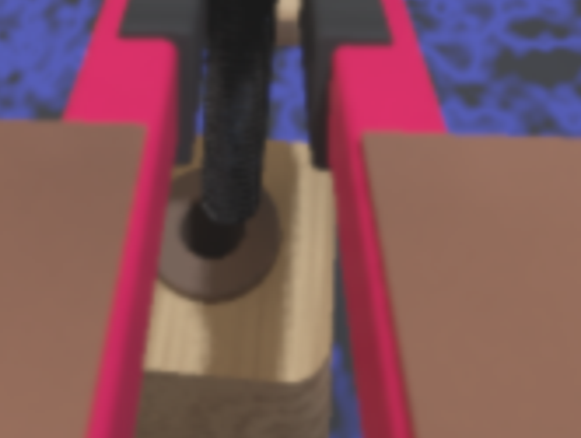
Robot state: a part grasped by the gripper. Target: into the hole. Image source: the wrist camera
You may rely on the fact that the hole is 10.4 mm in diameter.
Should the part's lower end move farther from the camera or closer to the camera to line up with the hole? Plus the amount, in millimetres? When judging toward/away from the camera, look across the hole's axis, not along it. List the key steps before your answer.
Tip at (230, 200), hole at (212, 226)
Gap along the axis ≈ 0.8 mm
Pushed straight in, it lands at (230, 202)
Its miss has a component of 20.8 px farther from the camera
Scale that way ≈ 5.77 px/mm
Offset = 20.8 / 5.77 = 3.6 mm
Answer: closer, 3.6 mm
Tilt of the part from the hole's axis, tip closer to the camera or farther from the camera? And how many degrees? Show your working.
If it were straight, the part would be seen about 29° from end-on
It's seen about 34° from end-on
Its tail end leans 34 - 29 = 5° farther from the camera, so its tip points closer to the camera
Answer: closer, 5°
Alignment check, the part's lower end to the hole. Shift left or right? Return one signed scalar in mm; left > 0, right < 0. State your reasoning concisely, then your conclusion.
Tip at (230, 200), hole at (212, 226)
Gap along the axis ≈ 0.8 mm
Pushed straight in, it lands at (230, 202)
Its miss has a component of 21.8 px right
Scale that way ≈ 6.15 px/mm
Offset = 21.8 / 6.15 = 3.5 mm
Answer: 3.5
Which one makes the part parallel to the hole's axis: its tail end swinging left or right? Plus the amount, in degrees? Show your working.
Tip at (230, 200)
30 mm back along its center line: (238, 77)
If it were straight, that would be at (218, 94)
The difference has a component of 23.0 px right
At about 6.9 px/mm, that's 23.0 / 6.9 = 3.3 mm
Its tail end leans asin(3.3 / 30) = 6° that way, so its tip points left
Answer: left, 6°
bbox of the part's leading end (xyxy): [201, 175, 259, 226]
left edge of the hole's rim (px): (180, 231)
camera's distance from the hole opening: 17.3 cm
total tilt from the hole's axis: 8°
